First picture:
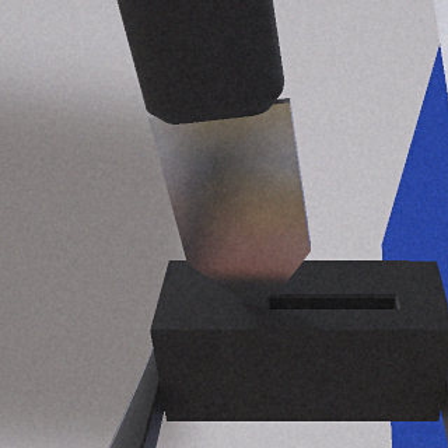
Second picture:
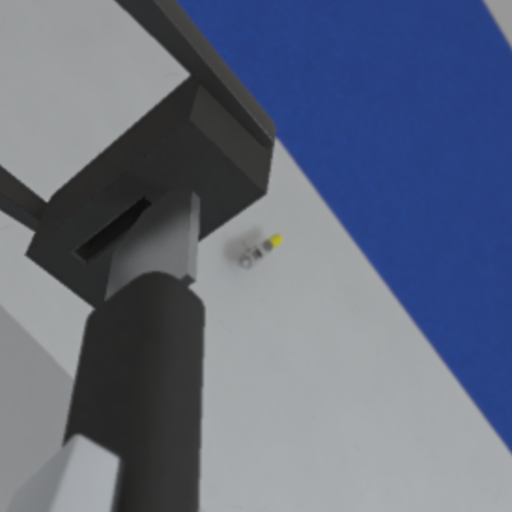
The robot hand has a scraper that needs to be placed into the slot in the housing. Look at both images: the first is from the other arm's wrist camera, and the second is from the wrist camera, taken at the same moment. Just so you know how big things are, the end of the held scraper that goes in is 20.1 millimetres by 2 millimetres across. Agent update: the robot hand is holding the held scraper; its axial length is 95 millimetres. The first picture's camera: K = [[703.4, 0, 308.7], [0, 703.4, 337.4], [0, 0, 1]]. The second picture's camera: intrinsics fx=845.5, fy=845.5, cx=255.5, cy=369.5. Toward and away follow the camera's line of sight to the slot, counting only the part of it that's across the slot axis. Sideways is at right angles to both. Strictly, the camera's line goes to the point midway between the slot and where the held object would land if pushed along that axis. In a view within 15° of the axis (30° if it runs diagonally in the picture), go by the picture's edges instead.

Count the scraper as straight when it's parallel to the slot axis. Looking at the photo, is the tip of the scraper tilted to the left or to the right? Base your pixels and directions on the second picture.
To the left.
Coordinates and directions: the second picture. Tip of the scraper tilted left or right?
Left
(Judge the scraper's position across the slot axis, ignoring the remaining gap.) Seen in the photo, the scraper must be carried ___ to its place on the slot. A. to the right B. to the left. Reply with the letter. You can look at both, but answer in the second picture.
B
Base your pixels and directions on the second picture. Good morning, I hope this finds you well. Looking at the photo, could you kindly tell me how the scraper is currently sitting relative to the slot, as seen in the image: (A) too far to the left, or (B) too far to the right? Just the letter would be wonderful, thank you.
B
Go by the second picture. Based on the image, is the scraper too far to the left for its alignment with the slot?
No
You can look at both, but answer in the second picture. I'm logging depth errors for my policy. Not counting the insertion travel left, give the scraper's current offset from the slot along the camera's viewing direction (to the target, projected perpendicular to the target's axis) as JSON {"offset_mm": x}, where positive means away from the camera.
{"offset_mm": -11.0}
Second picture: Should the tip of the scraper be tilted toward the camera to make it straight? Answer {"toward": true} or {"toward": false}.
{"toward": true}
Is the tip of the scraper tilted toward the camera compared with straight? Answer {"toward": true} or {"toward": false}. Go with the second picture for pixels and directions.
{"toward": false}
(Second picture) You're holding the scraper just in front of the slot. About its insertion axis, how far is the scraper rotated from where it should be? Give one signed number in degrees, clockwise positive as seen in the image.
+2°
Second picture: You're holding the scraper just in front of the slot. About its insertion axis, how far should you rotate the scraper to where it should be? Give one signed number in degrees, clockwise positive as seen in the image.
-2°
